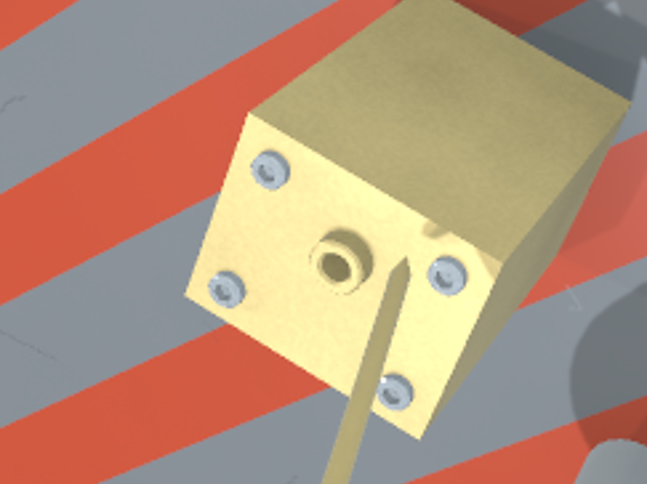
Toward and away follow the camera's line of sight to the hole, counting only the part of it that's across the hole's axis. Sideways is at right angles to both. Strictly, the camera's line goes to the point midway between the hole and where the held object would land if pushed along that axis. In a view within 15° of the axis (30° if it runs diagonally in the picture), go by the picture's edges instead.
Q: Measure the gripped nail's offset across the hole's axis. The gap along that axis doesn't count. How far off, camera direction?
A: 10.3 mm too close to the camera.

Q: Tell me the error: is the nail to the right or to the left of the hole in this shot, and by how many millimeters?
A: To the right, 5.3 millimeters

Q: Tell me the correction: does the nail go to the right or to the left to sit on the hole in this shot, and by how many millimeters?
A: To the left, 5.3 millimeters

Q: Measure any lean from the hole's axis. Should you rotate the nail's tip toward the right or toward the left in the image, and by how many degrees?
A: Toward the right, 14.2°

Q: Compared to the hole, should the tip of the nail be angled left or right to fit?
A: Right.

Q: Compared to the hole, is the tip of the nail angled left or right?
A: Left.
